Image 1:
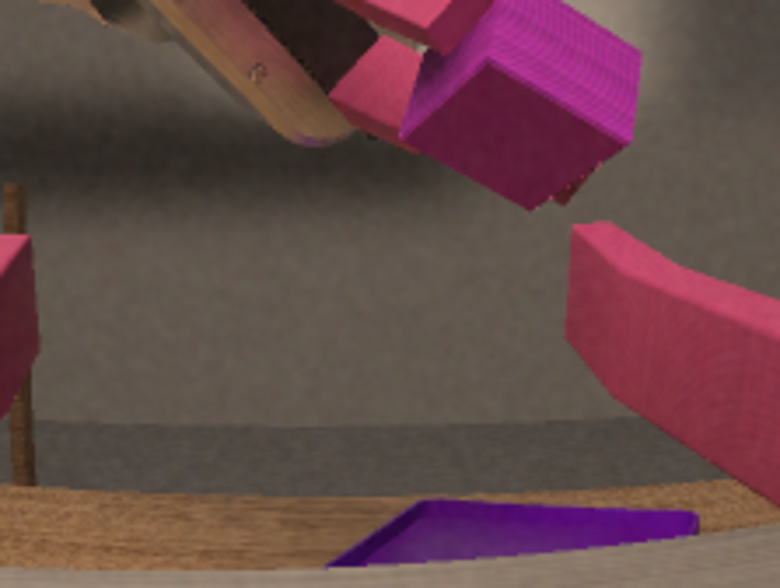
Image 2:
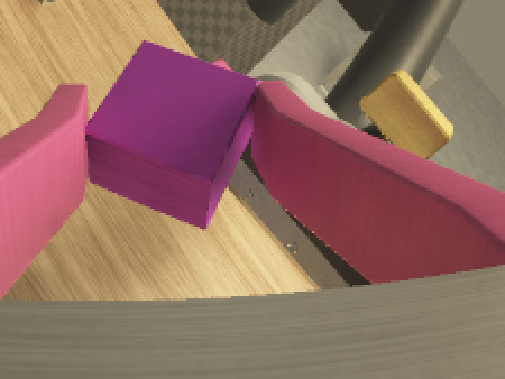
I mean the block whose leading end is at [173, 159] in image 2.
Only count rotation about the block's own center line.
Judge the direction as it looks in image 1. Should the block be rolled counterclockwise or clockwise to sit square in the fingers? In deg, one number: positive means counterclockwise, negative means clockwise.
-27
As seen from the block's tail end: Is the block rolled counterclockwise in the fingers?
no
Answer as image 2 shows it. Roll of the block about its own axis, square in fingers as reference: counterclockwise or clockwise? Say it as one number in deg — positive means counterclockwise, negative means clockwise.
-27
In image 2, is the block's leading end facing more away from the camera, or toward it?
away
